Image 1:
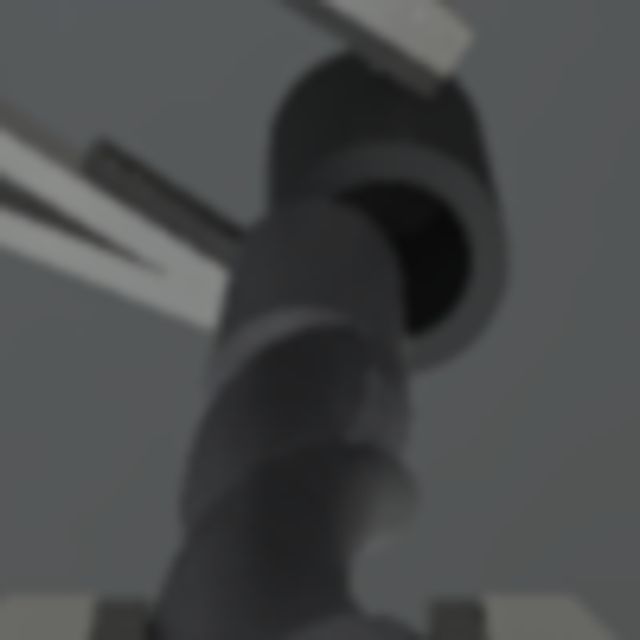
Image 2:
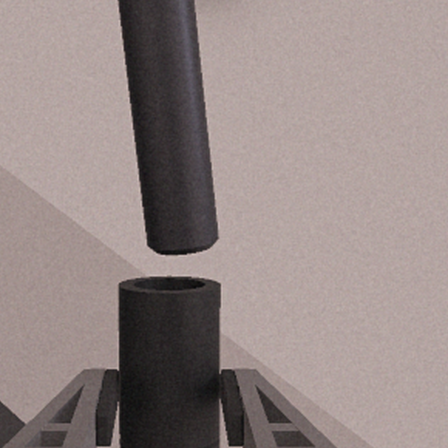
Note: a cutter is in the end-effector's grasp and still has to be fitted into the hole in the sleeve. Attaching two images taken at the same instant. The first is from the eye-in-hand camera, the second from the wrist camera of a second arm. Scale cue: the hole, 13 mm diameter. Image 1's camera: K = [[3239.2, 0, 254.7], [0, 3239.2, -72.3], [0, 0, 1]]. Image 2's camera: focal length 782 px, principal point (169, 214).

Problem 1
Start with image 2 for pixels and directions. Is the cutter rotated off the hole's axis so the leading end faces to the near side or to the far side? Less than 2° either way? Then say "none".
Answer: Far side
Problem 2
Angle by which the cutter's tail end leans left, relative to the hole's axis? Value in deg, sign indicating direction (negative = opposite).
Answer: 6
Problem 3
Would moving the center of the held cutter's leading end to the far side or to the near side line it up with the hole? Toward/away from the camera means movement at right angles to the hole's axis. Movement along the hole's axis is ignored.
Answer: Far side
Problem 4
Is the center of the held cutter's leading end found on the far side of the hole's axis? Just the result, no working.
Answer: No
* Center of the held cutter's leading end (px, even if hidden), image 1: (313, 281)
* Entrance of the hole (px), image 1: (387, 261)
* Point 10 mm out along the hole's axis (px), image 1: (392, 303)
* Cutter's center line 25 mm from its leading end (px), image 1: (309, 345)
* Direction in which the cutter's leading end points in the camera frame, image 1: [0.03, -0.06, 1.00]
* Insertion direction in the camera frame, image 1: [0.01, -0.20, 0.98]
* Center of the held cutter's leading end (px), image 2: (183, 248)
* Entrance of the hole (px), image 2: (169, 284)
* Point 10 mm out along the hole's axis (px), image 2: (169, 228)
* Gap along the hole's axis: 7.1 mm
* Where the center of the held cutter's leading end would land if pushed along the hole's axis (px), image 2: (183, 289)
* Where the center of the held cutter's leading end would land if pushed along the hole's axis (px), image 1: (312, 252)
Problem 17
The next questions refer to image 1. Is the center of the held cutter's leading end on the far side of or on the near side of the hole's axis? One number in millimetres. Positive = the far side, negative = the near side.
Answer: -1.1
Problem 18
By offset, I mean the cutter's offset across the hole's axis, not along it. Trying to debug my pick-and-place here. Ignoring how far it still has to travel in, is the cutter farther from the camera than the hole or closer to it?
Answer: Closer
